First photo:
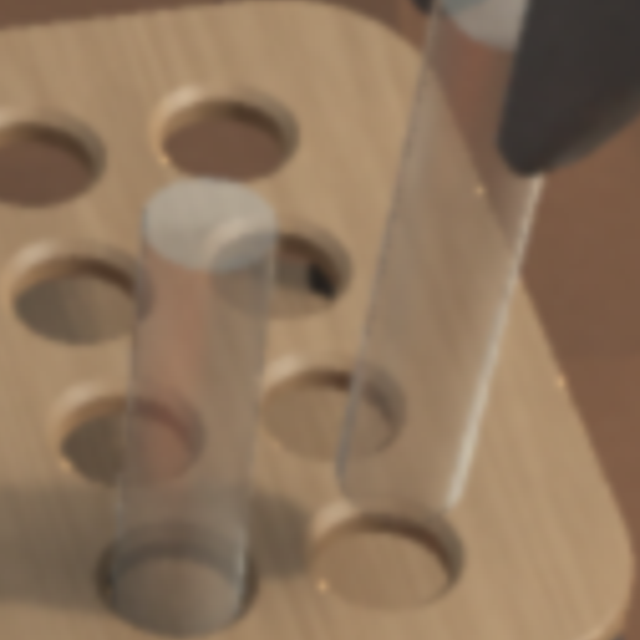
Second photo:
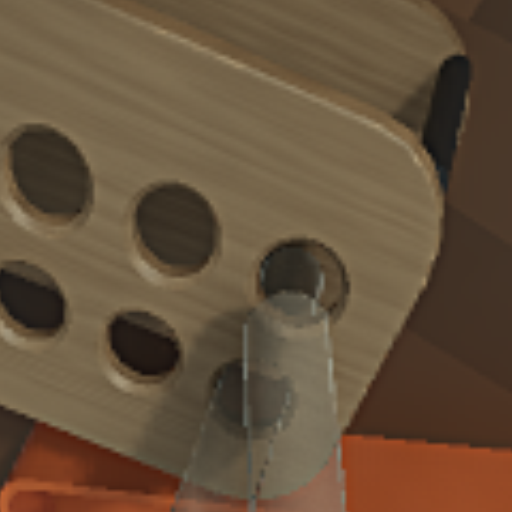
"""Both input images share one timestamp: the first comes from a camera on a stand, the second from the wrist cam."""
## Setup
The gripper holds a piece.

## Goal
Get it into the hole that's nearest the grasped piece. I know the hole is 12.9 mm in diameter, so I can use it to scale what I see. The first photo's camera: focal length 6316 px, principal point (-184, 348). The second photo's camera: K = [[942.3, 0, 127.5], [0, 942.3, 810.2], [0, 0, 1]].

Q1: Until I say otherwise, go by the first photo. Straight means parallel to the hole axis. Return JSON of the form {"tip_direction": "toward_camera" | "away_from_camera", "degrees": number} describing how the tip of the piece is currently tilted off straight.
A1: {"tip_direction": "away_from_camera", "degrees": 15.9}

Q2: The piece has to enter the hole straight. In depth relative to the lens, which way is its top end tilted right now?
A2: Toward the lens

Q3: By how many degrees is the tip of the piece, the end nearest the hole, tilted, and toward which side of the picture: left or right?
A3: 3.0° to the left
